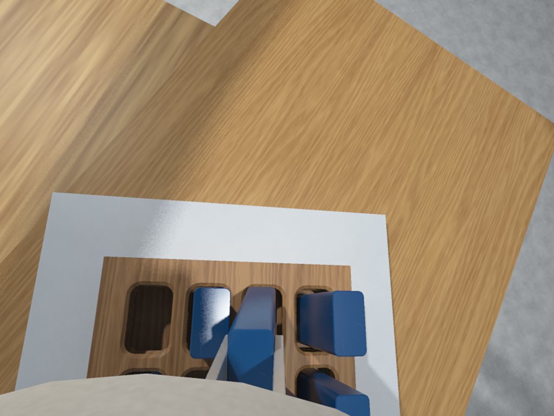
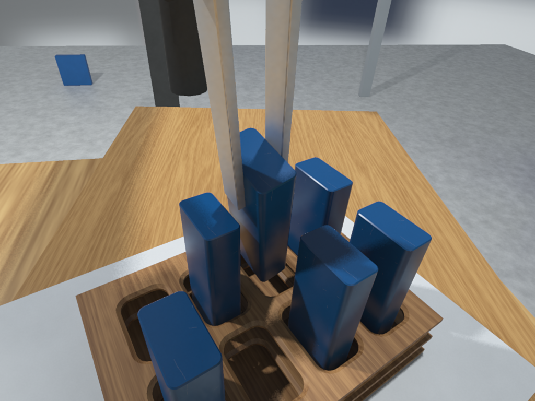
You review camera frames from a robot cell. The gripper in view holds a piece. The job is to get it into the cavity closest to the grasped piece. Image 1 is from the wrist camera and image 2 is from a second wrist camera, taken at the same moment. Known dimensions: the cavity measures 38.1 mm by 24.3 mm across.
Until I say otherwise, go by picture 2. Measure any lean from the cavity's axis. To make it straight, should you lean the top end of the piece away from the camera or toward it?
away
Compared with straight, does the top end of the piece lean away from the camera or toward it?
toward
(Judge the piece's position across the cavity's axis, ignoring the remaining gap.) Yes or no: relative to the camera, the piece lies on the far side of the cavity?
Yes
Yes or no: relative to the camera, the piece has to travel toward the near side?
Yes
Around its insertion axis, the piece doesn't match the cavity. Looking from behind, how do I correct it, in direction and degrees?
Clockwise by 2°
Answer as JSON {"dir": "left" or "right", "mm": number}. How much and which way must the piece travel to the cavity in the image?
{"dir": "right", "mm": 4}
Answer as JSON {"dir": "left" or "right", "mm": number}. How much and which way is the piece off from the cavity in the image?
{"dir": "left", "mm": 4}
